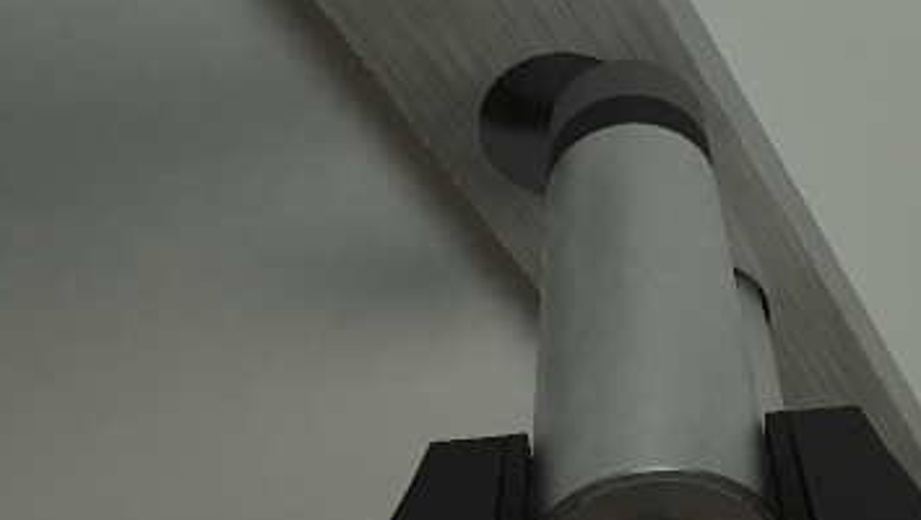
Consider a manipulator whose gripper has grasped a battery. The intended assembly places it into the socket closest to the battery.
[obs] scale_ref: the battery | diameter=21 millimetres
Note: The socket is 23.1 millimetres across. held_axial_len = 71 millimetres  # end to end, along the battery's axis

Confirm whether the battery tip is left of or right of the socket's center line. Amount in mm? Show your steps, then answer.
Tip at (627, 126), socket at (564, 127)
Gap along the axis ≈ 0.2 mm
Pushed straight in, it lands at (627, 126)
Its miss has a component of 63.8 px right
Scale that way ≈ 7.34 px/mm
Offset = 63.8 / 7.34 = 8.7 mm
=> Right, 8.7 mm
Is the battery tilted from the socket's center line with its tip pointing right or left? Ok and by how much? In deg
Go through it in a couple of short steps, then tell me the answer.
Tip at (627, 126)
50 mm back along its center line: (645, 386)
If it were straight, that would be at (645, 386)
The difference has a component of 0.0 px left
At about 10.34 px/mm, that's 0.0 / 10.34 = 0.0 mm
Its back end leans asin(0.0 / 50) = 0° that way
=> 0°
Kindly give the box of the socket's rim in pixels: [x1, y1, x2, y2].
[478, 52, 647, 197]
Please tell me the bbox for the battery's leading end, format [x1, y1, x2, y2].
[551, 58, 703, 189]
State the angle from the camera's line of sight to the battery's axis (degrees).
30°
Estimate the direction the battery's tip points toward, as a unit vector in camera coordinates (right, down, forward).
[-0.09, -0.48, 0.87]
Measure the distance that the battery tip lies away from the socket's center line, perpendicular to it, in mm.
8.7 mm
